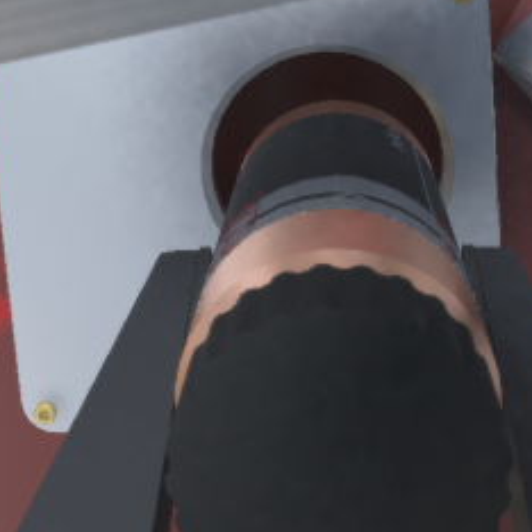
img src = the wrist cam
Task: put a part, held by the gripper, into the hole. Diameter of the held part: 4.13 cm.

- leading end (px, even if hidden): (336, 195)
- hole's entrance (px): (327, 168)
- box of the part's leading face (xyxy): [246, 108, 426, 282]
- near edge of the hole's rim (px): (326, 53)
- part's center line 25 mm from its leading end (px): (336, 239)
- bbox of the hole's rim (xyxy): [210, 53, 444, 280]
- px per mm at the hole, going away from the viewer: 4.5
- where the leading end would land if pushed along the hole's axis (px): (336, 183)

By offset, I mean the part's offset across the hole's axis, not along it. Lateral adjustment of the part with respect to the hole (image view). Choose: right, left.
Left

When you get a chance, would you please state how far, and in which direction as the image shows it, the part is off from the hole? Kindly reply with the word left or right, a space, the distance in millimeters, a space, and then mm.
right 1.9 mm

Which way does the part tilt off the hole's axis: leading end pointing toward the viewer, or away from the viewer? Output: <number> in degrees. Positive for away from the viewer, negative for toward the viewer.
1

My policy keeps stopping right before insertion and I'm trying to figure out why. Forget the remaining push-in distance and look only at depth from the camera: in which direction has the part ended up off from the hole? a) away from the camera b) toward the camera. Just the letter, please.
a
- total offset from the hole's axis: 3.8 mm
